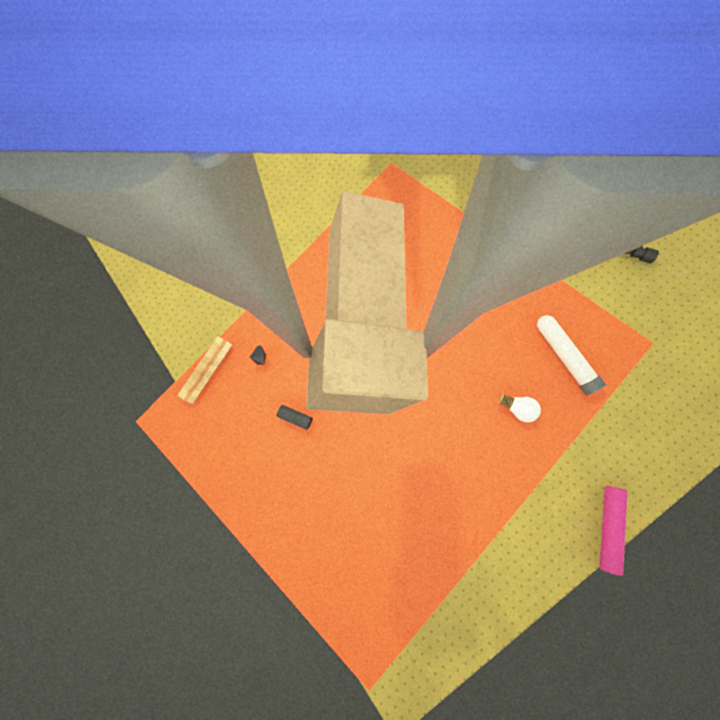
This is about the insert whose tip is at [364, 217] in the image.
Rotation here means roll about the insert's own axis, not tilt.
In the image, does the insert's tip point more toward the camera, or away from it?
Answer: away
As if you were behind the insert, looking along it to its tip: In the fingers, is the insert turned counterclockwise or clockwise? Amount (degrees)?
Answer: clockwise, 17°
